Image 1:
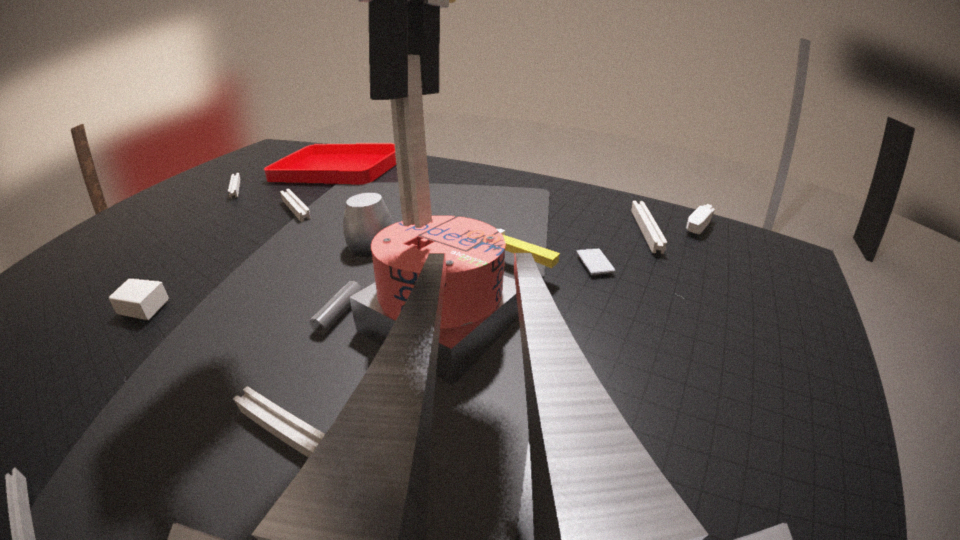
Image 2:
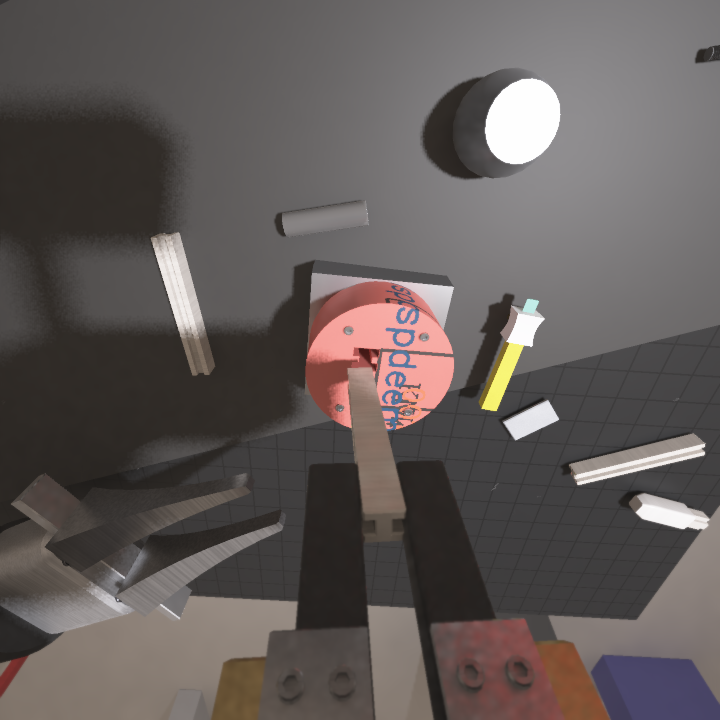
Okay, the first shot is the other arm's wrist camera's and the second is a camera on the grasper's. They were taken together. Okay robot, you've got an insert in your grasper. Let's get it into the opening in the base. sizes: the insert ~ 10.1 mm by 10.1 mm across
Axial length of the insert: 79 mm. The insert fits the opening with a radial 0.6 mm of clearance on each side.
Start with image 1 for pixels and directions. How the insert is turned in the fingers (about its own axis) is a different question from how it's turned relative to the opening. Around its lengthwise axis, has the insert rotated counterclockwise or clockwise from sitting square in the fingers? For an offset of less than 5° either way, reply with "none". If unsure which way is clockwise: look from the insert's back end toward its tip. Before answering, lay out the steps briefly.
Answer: Across its tip, its midline runs from x=410, y=223 to x=425, y=225
Square in the fingers, that would run from x=410, y=223 to x=425, y=225
So it's rolled about 0°
=> none

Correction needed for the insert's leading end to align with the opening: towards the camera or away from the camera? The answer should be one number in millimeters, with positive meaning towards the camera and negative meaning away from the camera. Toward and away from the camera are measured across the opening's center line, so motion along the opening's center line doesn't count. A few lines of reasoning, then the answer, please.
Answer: Image 1: tip at x=417, y=224, opening at x=418, y=242
Image 2: tip at x=359, y=378, opening at x=365, y=360
Let g be the gap along the axis, d the offset away from image 1's camera, and s the offset to the right in image 1
s ≈ -0.1 mm
In image 1 it looks 8.7 mm out along the axis: 0.91 g + 0.42 d = 8.7
In image 2 it looks -3.5 mm across the axis (right is positive): 0.87 d + 0.49 s = -3.5
Solving: g = 11.4 mm, d = -4.0 mm
=> -4.0

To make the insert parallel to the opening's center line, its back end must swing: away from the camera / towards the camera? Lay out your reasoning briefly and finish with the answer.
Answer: If it were straight, the insert would be seen about 67° from end-on
It's seen about 71° from end-on
Its back end leans 71 - 67 = 4° away from the camera, so its tip points towards the camera
=> Towards
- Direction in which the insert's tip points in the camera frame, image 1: [0.04, 0.90, 0.43]
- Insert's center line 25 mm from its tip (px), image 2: x=364, y=408
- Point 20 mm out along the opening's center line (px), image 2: x=368, y=384
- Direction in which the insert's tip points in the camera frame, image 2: [-0.08, -0.41, 0.91]
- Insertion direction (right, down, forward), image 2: [-0.05, -0.49, 0.87]
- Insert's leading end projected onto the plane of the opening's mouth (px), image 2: x=358, y=364
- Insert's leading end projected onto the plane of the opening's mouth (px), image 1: x=418, y=245
